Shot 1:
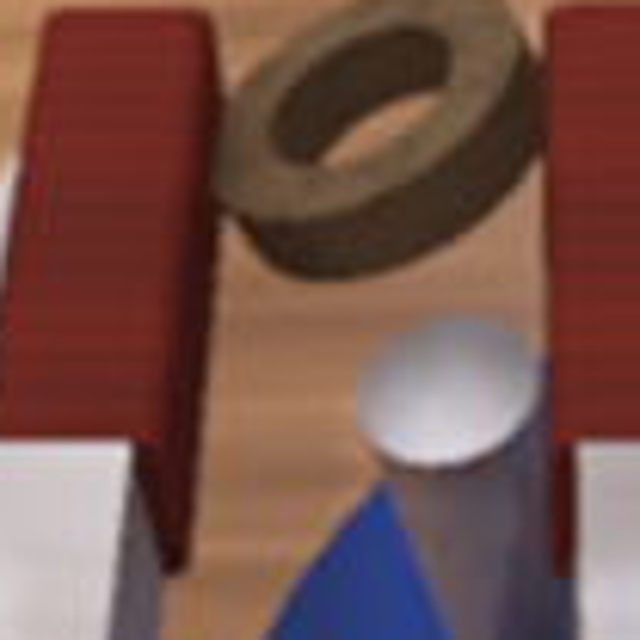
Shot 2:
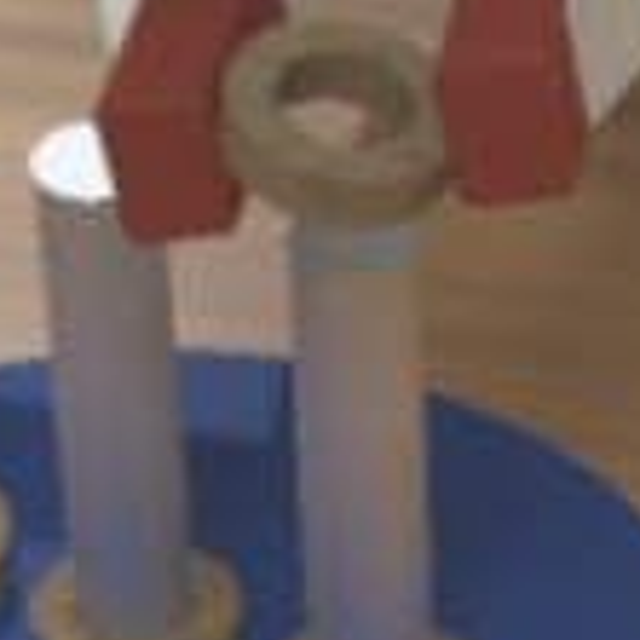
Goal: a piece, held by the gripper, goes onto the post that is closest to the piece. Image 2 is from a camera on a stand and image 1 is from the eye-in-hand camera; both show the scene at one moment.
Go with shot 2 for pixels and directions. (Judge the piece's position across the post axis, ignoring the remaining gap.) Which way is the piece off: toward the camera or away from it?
Toward the camera, 5.1 mm.

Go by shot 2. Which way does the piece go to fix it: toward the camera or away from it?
Away from the camera, 5.1 mm.

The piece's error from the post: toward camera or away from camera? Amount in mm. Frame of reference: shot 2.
Toward camera, 5.1 mm.

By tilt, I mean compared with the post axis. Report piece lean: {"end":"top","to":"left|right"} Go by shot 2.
{"end":"top","to":"right"}

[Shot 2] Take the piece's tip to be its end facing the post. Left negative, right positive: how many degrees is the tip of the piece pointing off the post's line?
-11°

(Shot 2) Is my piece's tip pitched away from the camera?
Yes.

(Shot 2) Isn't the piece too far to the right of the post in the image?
No
